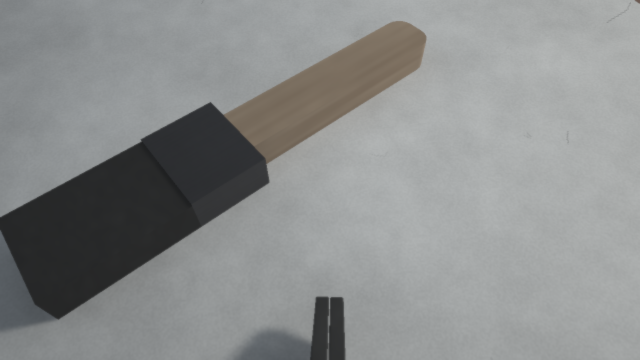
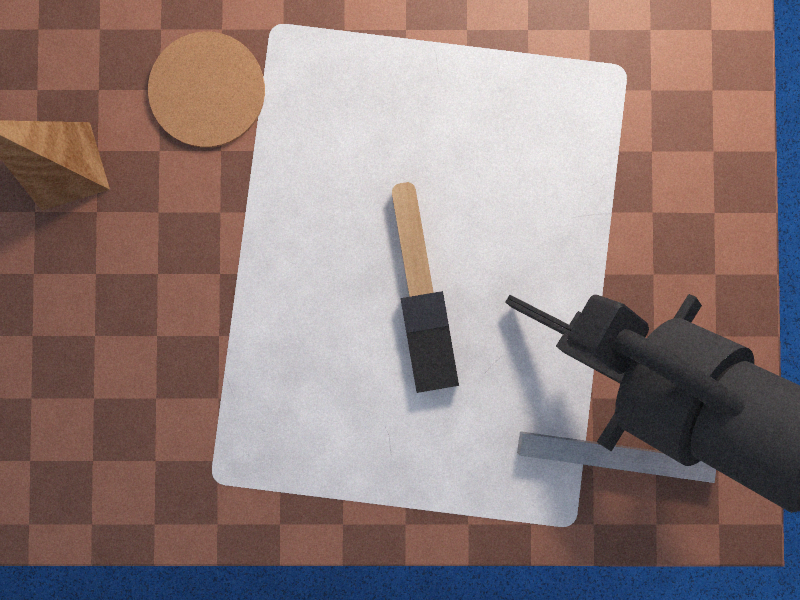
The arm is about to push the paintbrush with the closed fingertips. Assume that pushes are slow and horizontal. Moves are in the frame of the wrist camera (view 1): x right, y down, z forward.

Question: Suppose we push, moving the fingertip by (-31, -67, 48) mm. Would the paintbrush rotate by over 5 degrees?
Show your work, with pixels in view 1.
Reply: The push goes from (329, 316) to (240, 90).
In view 1, it goes mostly up.
The center of mass is at (235, 144). Projected to the push's height, it's at (234, 140).
The push's line passes right of the center of mass.
Pushing up, right of the center of mass, turns it counterclockwise.
Answer: Yes.
